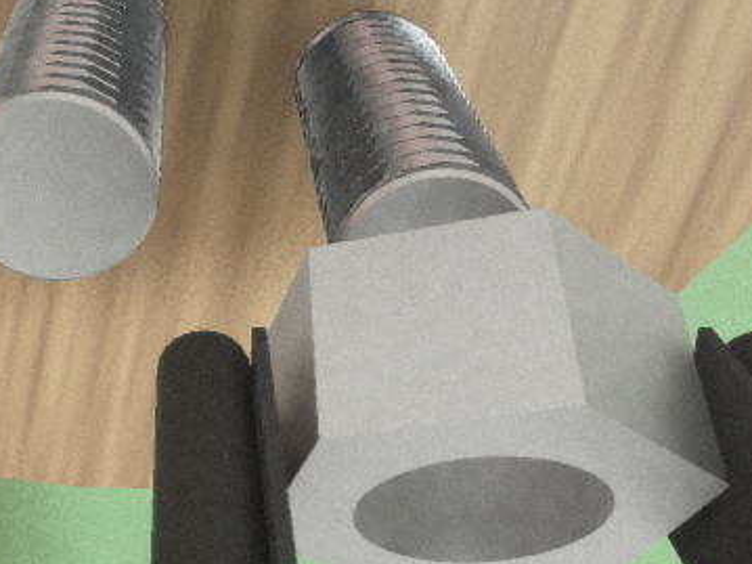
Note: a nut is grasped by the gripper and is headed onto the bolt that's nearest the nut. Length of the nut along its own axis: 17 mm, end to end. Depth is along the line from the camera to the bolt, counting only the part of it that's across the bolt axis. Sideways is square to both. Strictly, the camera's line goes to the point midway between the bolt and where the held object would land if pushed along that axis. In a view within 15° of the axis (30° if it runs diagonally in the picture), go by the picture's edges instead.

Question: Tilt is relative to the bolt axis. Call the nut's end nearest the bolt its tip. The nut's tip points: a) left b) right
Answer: b

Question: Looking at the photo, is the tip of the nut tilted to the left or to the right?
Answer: To the right.

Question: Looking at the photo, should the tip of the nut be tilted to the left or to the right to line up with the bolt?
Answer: To the left.

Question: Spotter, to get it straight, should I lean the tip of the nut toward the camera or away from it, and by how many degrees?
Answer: Away from the camera, 25.0°

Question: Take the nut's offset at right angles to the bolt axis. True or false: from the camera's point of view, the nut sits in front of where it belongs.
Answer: False

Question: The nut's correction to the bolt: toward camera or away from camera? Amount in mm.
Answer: Toward camera, 1.3 mm.

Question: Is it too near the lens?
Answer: No
